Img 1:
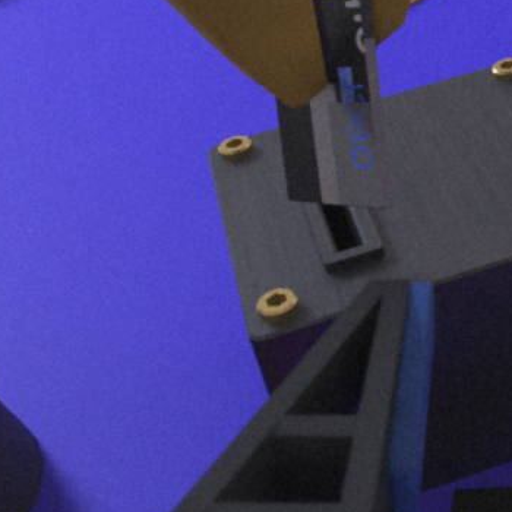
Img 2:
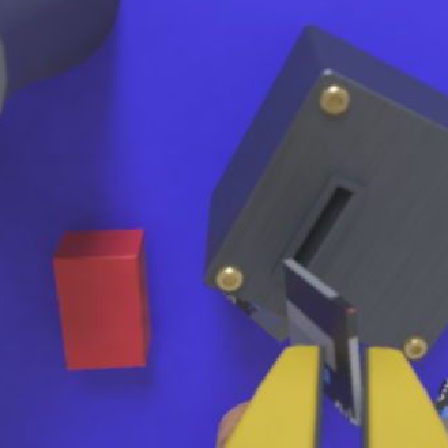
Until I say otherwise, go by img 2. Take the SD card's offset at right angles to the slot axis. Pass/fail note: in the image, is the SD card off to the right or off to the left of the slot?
Off to the left

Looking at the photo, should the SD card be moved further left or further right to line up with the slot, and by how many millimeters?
Further right, 9.1 mm

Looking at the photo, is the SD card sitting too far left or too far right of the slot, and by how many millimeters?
Too far left, 9.1 mm

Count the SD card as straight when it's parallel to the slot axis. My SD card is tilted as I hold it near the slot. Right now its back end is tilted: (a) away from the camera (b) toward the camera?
b

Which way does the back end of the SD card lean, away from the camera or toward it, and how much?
Toward the camera, 13 degrees.

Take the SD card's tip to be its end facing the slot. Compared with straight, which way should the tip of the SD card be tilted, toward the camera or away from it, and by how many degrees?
Toward the camera, 13°

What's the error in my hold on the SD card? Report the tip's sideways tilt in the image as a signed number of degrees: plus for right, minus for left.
-20°

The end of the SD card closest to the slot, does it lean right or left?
It leans left.

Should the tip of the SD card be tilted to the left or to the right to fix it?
The tip should be tilted to the right.

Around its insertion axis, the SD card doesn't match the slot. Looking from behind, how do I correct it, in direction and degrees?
Clockwise by 30°

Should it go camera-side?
Yes.

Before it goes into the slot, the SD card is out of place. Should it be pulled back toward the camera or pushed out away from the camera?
Pulled back
